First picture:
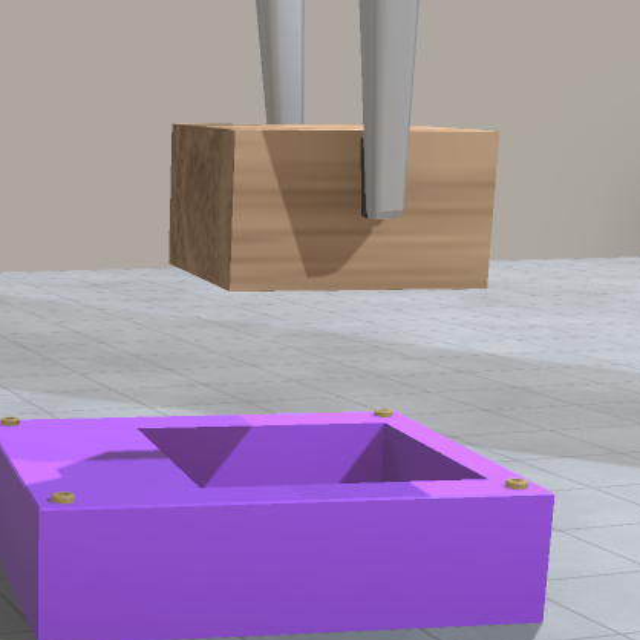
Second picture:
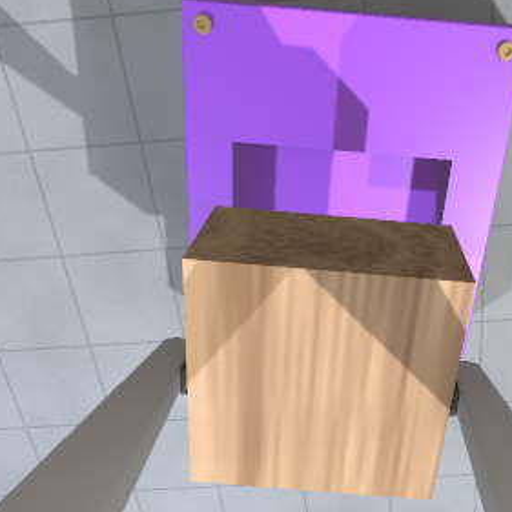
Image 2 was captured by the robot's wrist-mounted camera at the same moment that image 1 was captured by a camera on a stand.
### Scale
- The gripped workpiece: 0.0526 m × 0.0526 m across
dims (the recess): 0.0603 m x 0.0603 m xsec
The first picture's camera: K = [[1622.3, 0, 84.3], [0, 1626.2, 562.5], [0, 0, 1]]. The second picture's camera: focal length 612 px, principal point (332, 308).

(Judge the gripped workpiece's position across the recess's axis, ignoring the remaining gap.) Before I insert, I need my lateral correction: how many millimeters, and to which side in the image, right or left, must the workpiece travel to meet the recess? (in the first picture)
2 mm, left
